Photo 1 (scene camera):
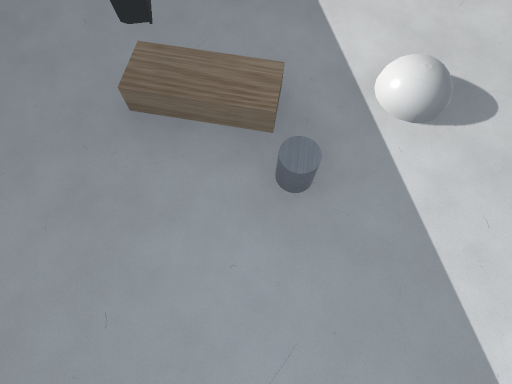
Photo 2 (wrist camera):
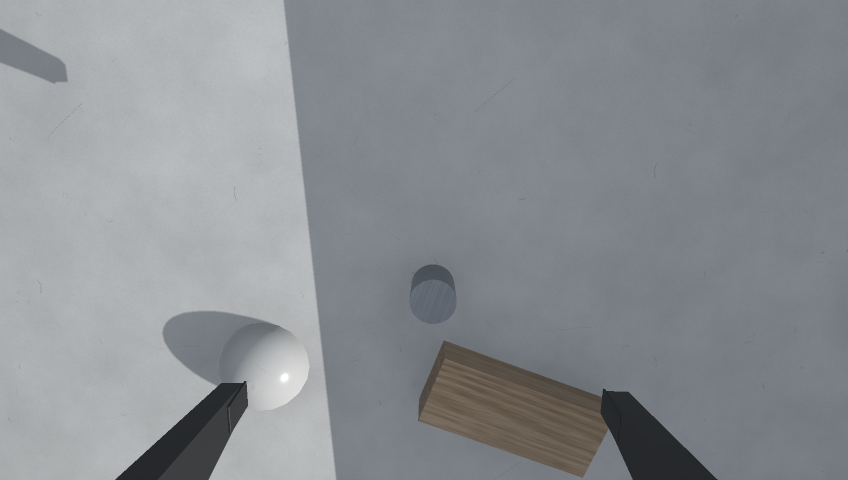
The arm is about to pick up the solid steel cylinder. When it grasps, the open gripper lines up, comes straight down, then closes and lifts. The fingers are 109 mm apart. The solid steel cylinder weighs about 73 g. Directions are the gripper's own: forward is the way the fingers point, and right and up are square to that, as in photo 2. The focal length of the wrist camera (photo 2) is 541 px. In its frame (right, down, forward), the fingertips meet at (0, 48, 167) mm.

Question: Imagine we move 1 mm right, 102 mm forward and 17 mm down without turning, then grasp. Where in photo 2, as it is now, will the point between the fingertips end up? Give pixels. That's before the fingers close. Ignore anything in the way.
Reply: (427, 320)

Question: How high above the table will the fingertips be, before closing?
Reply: 11 mm

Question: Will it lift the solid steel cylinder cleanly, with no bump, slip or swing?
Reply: No.

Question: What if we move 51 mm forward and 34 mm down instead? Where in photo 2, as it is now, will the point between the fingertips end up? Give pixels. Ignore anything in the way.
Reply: (423, 406)

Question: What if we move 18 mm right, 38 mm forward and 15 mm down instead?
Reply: (470, 382)

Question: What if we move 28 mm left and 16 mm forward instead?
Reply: (340, 370)

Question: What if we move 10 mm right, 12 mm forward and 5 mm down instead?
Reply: (453, 390)

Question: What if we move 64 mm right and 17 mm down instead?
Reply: (624, 450)

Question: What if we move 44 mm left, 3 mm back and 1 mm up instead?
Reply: (279, 396)

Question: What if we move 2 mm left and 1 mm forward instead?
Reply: (418, 395)

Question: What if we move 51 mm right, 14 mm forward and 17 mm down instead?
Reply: (574, 423)
